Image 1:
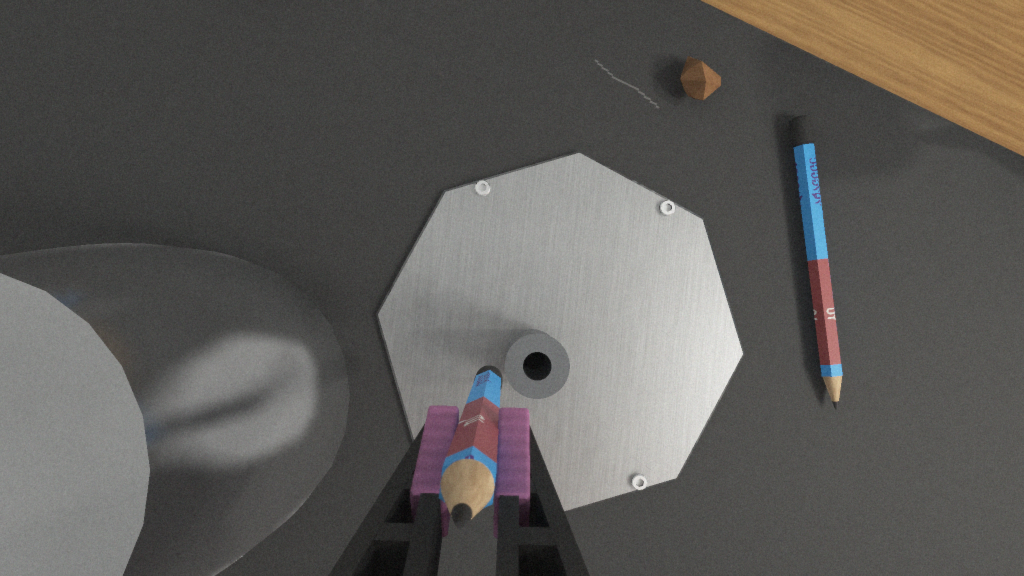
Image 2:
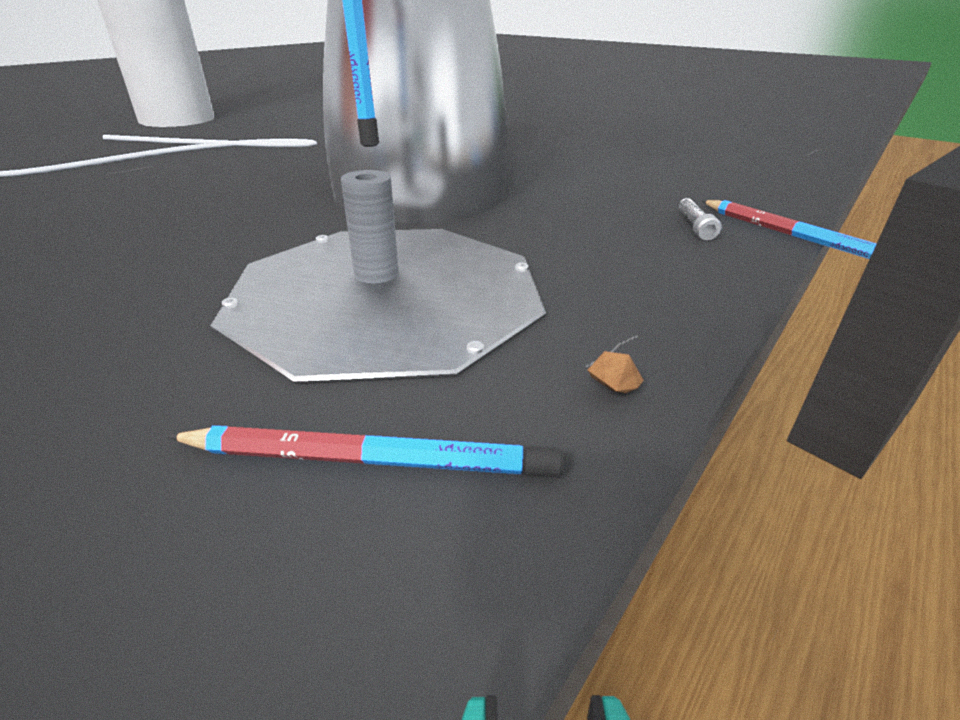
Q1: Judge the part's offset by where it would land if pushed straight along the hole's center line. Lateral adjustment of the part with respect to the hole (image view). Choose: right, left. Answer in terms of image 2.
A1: Left
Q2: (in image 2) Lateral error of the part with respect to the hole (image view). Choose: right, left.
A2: Right
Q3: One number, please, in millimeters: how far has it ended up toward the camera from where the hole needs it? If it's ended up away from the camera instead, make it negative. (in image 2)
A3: -14.1 mm
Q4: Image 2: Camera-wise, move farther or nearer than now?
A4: Nearer
